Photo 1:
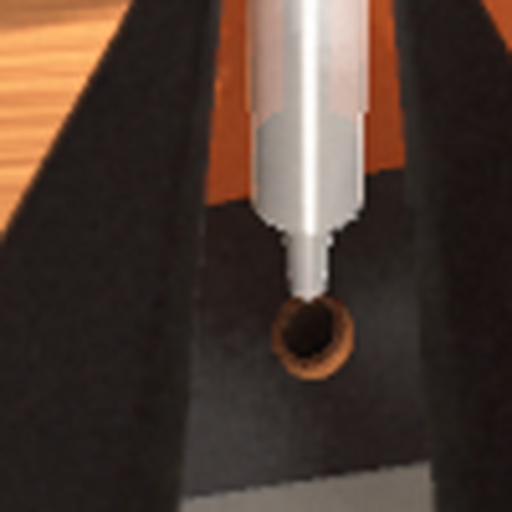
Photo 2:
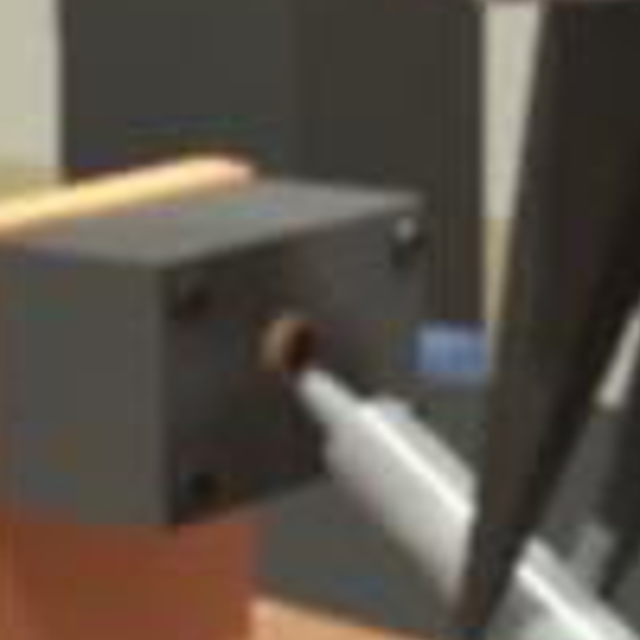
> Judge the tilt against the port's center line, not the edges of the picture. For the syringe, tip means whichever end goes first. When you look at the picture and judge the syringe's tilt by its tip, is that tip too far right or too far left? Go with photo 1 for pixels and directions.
The tip is too far left.

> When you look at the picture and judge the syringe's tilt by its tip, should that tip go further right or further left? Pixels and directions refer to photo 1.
The tip should go further right.

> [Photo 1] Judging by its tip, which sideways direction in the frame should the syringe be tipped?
Right

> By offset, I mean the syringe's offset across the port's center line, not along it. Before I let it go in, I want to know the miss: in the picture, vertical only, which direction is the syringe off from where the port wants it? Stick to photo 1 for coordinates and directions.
Up

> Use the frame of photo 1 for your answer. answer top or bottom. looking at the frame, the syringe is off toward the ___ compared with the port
top

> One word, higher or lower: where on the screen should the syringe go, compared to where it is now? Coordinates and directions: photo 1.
lower

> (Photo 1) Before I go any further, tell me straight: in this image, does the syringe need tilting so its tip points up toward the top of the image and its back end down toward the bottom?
Yes
